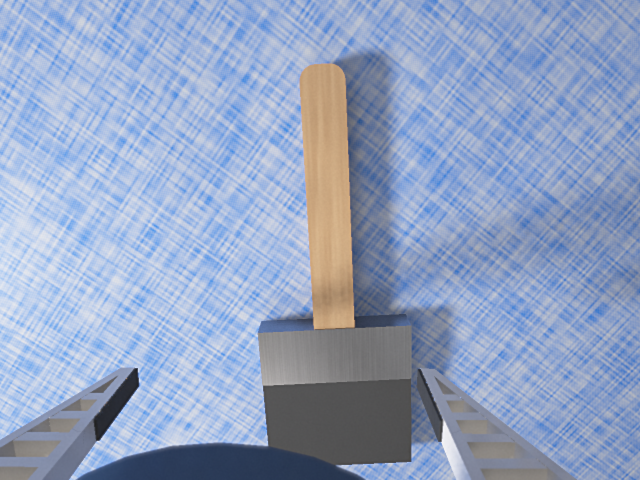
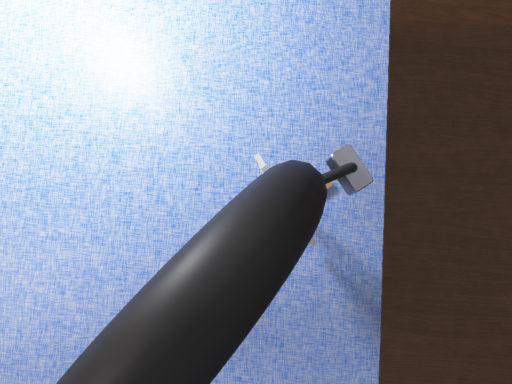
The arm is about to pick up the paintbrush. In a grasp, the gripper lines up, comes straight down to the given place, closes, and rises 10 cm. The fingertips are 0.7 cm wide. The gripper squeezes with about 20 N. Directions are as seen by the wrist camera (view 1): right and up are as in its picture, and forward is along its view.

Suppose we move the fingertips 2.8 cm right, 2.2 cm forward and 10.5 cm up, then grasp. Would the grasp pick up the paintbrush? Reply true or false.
true
